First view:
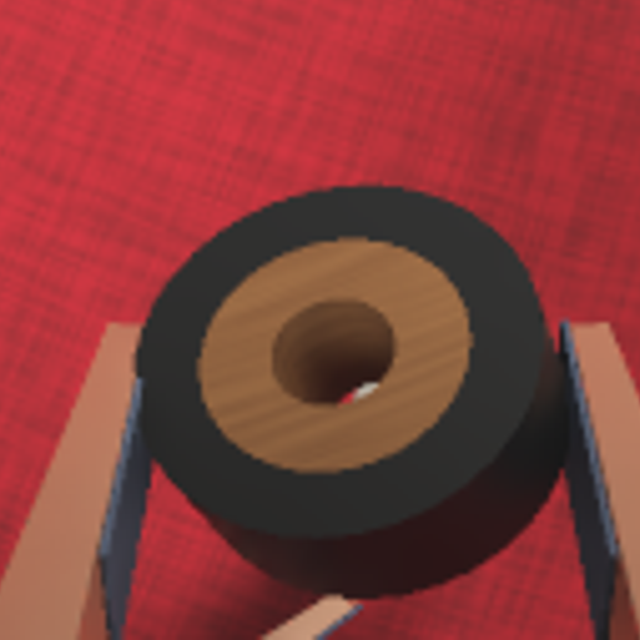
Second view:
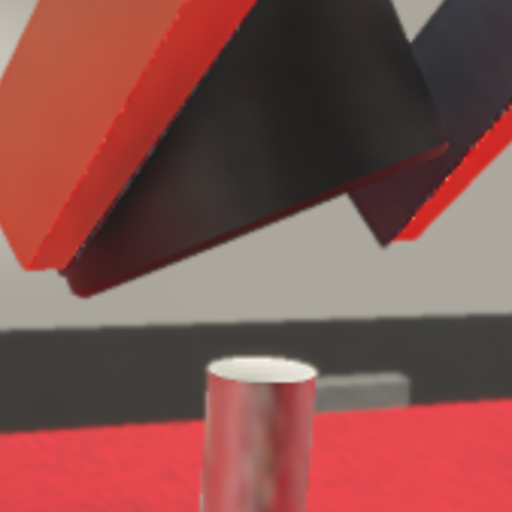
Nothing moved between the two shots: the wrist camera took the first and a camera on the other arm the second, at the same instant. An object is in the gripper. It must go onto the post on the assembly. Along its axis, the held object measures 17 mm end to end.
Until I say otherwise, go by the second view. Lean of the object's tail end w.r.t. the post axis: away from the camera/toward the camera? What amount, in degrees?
away, 6.9 deg
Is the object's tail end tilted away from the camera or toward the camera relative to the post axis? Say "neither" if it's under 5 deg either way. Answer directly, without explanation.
away
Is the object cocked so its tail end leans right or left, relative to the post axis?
left
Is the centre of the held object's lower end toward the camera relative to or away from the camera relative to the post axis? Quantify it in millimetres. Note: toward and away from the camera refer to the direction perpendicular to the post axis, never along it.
toward, 6.7 mm
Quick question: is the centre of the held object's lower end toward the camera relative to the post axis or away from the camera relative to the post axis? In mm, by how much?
toward, 6.7 mm
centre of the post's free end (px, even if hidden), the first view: [428, 392]
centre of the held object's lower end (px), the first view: [380, 431]
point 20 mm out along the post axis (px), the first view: [437, 378]
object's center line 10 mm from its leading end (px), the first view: [353, 385]
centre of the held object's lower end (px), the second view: [267, 224]
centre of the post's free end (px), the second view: [262, 370]
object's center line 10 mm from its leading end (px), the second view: [223, 118]
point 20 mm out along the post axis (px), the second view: [275, 155]
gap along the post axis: 14.5 mm
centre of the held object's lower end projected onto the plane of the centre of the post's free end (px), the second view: [256, 387]
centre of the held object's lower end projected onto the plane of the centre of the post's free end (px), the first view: [378, 436]
